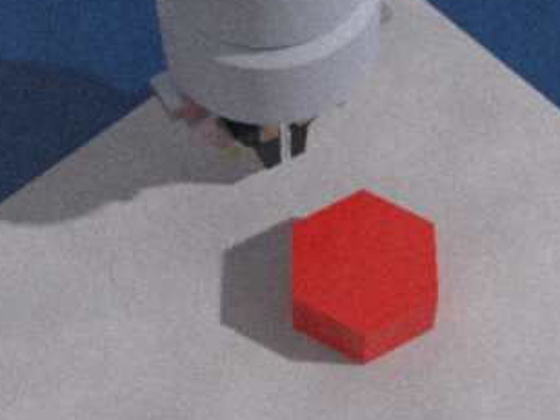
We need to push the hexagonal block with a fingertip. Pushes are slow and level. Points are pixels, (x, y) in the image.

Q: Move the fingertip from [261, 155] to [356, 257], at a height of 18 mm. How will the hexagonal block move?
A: It slides along with almost no turn.
